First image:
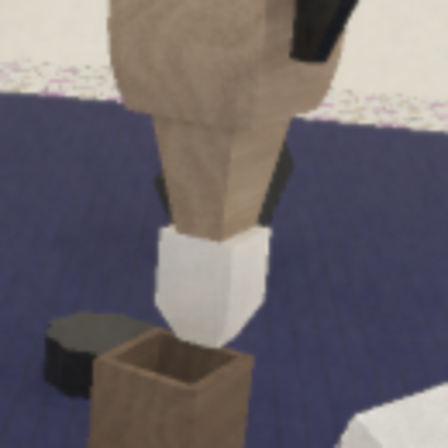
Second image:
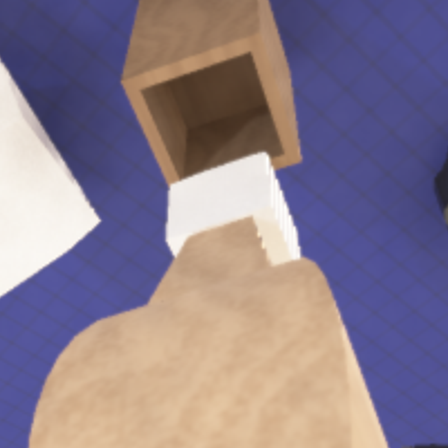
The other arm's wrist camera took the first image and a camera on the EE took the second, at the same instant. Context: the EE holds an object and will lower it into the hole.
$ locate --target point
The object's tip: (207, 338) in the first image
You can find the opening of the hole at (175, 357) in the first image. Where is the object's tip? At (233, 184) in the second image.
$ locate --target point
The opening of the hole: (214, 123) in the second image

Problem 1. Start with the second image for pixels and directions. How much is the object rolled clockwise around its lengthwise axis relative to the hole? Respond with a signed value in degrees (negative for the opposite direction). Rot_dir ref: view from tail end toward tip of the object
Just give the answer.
-1
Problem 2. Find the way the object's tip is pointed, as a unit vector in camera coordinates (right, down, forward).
[-0.01, -0.68, 0.73]
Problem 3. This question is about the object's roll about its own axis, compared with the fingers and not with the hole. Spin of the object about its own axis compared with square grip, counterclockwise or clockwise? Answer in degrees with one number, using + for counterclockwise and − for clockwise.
19
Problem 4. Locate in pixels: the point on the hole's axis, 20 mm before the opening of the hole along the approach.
(212, 179)
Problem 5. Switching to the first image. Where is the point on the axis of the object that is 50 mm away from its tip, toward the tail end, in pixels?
(224, 125)
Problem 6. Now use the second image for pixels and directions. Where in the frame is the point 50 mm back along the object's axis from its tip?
(241, 360)
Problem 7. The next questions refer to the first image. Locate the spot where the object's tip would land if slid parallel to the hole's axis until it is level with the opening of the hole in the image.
(206, 342)
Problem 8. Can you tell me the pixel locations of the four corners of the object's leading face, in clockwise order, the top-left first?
(179, 339), (199, 327), (234, 337), (215, 349)
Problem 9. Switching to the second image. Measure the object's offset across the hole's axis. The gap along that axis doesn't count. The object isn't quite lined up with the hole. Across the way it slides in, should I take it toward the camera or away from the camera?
toward
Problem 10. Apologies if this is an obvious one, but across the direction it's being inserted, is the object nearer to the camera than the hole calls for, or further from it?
further
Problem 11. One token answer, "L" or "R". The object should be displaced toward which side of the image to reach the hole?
L
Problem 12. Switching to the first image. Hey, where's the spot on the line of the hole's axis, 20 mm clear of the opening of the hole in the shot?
(183, 272)
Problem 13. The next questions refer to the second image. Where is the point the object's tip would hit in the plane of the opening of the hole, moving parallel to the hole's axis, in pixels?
(233, 182)
